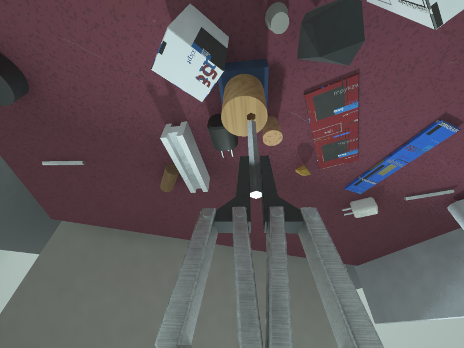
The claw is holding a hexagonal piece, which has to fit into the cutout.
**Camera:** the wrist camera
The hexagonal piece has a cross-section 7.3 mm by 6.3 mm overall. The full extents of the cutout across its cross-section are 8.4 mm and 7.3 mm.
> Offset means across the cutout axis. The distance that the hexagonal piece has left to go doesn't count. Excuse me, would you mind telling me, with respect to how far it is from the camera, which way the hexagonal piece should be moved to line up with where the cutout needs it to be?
Farther from the camera
